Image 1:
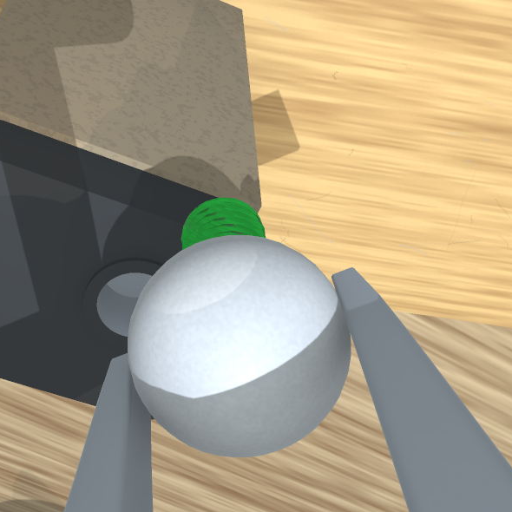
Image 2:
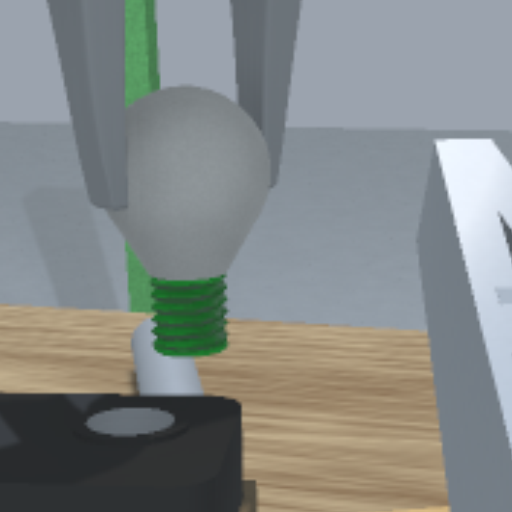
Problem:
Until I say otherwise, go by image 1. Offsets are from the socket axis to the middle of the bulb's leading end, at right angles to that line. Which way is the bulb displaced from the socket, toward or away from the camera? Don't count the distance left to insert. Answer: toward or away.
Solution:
toward
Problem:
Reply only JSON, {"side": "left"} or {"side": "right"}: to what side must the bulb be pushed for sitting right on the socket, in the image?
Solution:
{"side": "left"}
